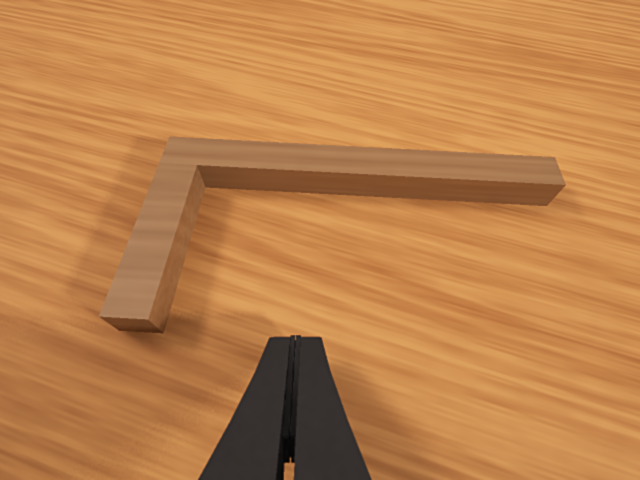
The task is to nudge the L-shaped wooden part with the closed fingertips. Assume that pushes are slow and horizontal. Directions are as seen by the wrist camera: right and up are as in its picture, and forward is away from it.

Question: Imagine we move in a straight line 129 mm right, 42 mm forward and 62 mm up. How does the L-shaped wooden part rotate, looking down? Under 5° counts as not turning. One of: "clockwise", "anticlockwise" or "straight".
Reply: straight

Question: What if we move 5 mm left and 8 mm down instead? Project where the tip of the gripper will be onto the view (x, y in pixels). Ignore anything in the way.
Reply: (278, 372)

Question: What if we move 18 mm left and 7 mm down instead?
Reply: (240, 367)

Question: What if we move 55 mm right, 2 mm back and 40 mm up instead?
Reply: (473, 218)

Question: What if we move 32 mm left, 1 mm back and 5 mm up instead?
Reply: (192, 329)
